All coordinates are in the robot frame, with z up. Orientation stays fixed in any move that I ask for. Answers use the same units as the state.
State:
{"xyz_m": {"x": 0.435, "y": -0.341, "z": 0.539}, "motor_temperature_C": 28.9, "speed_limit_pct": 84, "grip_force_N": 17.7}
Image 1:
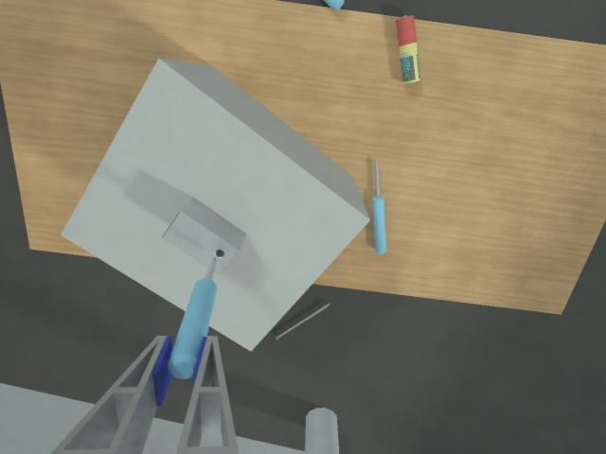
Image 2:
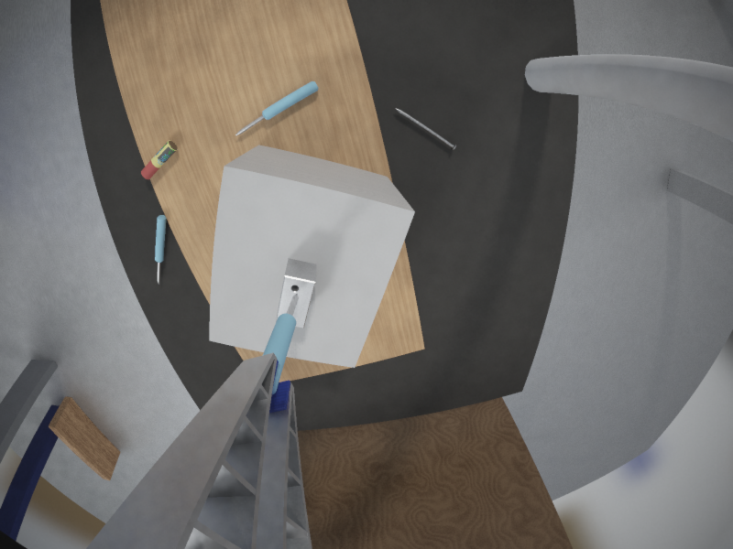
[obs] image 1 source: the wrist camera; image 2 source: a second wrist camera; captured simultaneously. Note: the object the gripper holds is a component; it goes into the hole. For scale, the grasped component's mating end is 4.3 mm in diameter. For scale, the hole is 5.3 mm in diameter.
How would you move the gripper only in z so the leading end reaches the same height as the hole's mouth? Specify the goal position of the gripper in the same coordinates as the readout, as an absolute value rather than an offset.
{"x": 0.435, "y": -0.341, "z": 0.536}

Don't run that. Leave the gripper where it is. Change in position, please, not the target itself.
{"x": 0.000, "y": 0.000, "z": 0.000}
